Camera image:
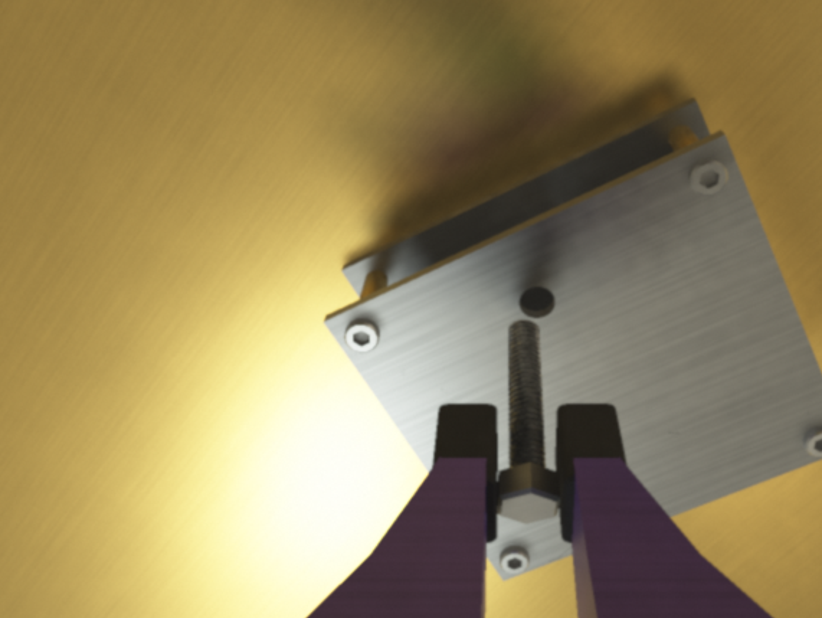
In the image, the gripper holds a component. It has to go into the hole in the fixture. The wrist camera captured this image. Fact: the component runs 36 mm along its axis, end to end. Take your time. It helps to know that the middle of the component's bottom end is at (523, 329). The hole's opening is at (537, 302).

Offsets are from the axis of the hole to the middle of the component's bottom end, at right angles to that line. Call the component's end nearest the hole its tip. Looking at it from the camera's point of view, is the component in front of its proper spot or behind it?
behind

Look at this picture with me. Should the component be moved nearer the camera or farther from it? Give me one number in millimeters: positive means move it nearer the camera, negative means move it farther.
+2 mm

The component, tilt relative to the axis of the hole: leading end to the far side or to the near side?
Near side

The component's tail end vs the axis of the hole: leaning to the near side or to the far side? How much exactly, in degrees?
19° to the far side

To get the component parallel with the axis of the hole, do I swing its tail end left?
No

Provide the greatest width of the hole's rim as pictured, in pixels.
36

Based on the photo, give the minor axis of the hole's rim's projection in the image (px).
31

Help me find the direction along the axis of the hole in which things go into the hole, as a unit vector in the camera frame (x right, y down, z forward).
[-0.01, -0.43, 0.90]

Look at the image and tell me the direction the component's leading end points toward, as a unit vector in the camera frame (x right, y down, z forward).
[0.00, -0.70, 0.72]

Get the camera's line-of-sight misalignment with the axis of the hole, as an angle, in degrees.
29

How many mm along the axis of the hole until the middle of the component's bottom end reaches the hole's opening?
6 mm

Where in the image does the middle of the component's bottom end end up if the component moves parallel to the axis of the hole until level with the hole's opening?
(522, 313)
